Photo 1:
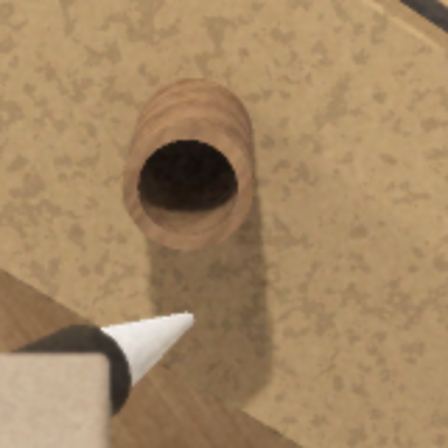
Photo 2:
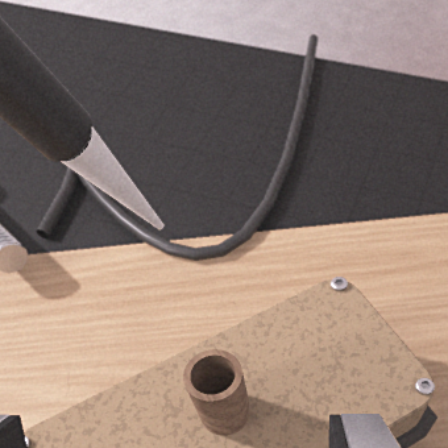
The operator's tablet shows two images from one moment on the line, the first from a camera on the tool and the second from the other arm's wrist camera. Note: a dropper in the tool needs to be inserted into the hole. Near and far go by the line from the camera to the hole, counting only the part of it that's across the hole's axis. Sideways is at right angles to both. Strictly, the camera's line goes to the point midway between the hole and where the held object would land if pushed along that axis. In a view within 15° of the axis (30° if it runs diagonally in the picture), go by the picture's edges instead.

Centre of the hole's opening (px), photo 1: (187, 188)
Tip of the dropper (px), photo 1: (187, 319)
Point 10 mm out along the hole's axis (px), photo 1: (184, 212)
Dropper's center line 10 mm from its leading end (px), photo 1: (147, 340)
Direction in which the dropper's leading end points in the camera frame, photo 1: [0.33, -0.19, 0.93]
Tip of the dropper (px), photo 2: (160, 226)
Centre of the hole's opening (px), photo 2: (212, 374)
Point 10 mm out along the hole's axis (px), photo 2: (206, 355)
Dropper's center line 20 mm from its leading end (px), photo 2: (85, 152)
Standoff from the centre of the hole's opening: 51.8 mm
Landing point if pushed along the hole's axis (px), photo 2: (208, 366)
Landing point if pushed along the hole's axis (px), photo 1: (201, 169)
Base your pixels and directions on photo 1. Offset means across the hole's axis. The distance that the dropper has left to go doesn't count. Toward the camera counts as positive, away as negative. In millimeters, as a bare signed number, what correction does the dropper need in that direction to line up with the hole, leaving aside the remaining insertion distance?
-2.6
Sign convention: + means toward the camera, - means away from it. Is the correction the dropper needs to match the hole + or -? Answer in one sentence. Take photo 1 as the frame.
The correction is -.
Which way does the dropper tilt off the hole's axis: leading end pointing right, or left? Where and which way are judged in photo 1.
Right
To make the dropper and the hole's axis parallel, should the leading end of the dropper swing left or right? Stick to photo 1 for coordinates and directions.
Left
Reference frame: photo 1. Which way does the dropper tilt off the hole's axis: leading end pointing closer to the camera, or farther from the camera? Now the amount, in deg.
7.3° farther
